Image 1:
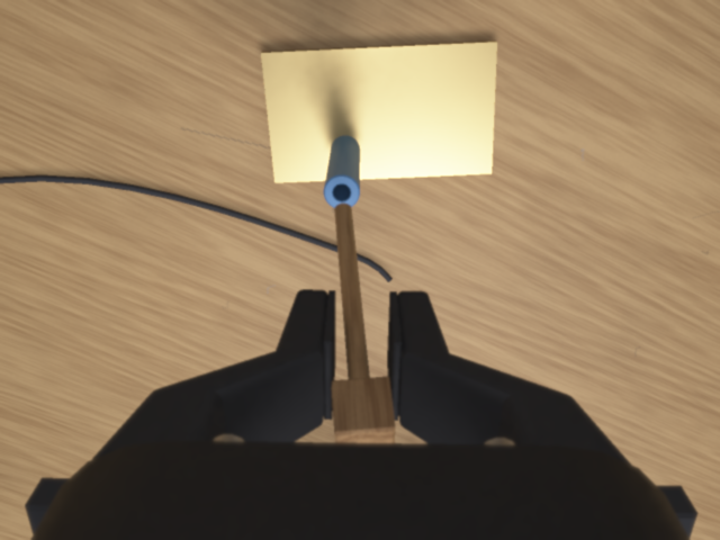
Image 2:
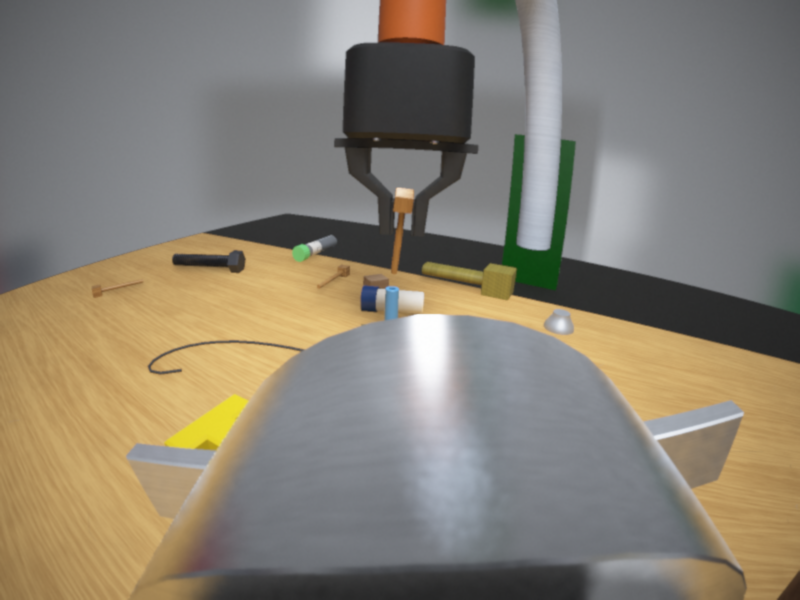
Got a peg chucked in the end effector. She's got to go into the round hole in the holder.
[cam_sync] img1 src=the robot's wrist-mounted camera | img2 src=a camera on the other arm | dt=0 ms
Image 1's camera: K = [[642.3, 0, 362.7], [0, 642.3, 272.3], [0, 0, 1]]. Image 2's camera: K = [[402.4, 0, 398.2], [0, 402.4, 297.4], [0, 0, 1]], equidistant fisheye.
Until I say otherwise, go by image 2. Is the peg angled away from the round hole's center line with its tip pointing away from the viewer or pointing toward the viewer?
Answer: away
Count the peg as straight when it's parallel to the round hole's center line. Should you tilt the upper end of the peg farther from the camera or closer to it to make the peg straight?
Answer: farther
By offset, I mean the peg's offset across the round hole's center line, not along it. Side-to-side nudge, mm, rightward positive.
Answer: -1 mm
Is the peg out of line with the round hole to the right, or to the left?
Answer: right
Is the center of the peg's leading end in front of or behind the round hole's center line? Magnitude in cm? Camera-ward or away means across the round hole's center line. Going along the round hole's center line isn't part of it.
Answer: 0.0 cm
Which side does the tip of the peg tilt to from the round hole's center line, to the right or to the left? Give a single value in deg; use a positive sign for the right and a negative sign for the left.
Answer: -4
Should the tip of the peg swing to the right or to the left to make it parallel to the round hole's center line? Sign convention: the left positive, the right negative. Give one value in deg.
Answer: -4
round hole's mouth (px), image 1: (341, 192)
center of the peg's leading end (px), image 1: (343, 209)
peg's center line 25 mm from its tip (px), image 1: (350, 283)
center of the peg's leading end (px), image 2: (393, 272)
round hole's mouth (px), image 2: (392, 288)
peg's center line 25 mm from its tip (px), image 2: (397, 244)
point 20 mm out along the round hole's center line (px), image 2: (393, 261)
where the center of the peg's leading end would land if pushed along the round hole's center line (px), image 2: (393, 288)
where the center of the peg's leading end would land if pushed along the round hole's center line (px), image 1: (344, 193)
